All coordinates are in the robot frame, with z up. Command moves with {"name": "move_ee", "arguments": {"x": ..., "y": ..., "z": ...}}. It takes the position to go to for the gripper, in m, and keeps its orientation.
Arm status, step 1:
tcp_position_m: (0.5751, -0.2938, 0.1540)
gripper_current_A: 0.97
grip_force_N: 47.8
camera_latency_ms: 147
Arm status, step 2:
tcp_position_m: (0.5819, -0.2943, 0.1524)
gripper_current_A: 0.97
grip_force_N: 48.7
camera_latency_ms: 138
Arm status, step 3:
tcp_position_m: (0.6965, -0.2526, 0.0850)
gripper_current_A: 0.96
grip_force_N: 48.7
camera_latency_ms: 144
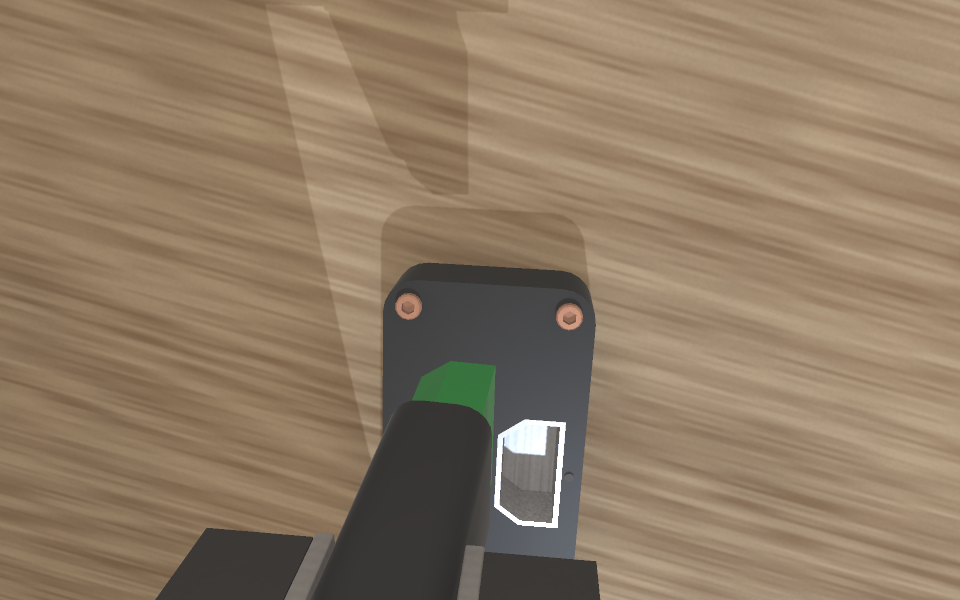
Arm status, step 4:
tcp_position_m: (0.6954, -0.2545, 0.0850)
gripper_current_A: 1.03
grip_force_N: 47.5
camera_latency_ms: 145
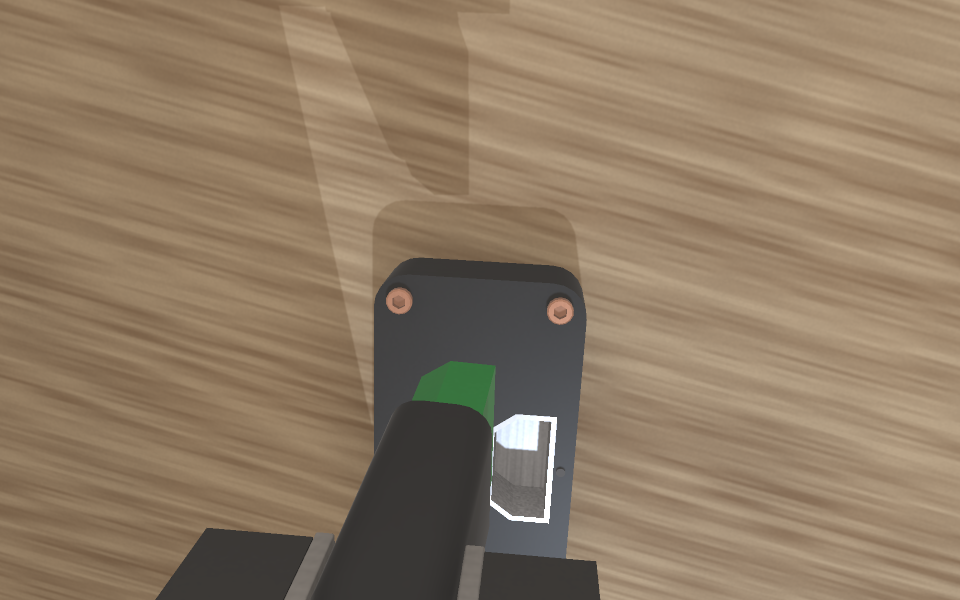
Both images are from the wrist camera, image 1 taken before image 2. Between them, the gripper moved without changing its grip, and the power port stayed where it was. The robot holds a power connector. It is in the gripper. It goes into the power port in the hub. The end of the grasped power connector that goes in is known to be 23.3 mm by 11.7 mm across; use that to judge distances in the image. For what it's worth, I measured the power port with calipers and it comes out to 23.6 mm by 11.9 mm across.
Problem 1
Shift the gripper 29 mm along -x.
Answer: {"name": "move_ee", "arguments": {"x": 0.6664, "y": -0.2545, "z": 0.0850}}

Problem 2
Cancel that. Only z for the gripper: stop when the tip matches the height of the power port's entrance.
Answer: {"name": "move_ee", "arguments": {"x": 0.6954, "y": -0.2545, "z": 0.0503}}

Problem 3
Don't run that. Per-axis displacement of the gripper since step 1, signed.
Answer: (0.1203, 0.0393, -0.0690)
